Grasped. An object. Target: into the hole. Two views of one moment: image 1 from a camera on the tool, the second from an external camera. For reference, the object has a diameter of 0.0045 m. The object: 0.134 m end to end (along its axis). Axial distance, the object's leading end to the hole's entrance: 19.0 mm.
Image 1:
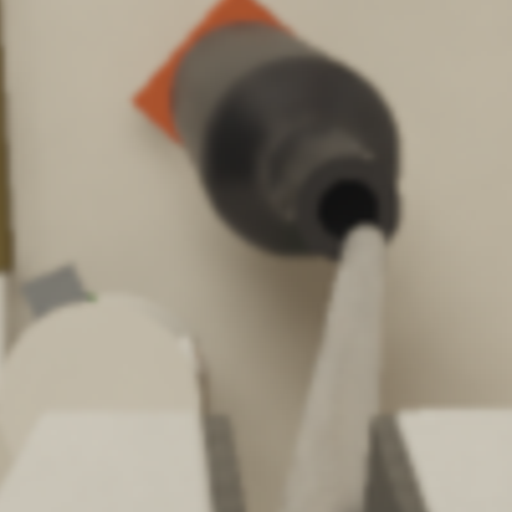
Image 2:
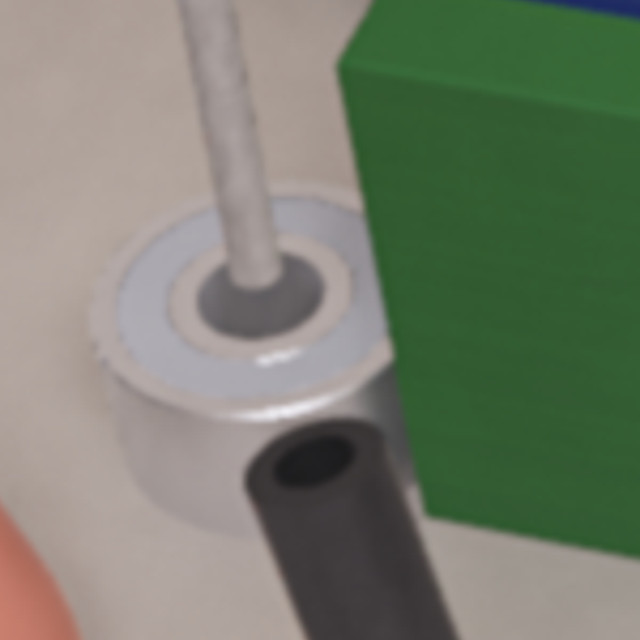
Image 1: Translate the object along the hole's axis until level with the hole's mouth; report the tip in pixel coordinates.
(340, 218)
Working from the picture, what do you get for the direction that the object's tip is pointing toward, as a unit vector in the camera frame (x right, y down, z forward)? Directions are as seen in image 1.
[0.18, -0.12, 0.98]
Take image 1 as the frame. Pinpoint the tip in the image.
(365, 248)
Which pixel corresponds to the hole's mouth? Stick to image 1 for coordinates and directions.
(348, 209)
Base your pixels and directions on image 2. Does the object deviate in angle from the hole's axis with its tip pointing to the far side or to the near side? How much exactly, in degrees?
7° to the far side
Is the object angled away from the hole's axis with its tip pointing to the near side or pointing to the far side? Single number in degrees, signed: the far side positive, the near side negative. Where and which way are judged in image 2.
7
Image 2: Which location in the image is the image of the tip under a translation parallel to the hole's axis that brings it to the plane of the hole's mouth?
(326, 453)
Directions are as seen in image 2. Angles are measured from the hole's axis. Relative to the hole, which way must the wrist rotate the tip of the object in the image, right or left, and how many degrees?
Right, 9 degrees
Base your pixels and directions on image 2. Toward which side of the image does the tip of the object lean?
Left
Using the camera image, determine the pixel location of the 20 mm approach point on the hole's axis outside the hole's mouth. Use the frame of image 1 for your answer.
(376, 240)
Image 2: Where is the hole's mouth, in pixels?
(314, 462)
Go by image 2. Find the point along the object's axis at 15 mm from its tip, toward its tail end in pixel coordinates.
(228, 124)
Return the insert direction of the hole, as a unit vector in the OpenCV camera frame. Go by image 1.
[0.00, -0.19, 0.98]
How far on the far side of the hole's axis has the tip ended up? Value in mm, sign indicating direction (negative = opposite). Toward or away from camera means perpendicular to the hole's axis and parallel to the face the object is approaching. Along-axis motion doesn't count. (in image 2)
0.7
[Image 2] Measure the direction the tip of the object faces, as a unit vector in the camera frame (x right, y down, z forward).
[0.06, 0.65, 0.76]
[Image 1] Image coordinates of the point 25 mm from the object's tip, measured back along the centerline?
(361, 279)
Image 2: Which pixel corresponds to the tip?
(256, 271)
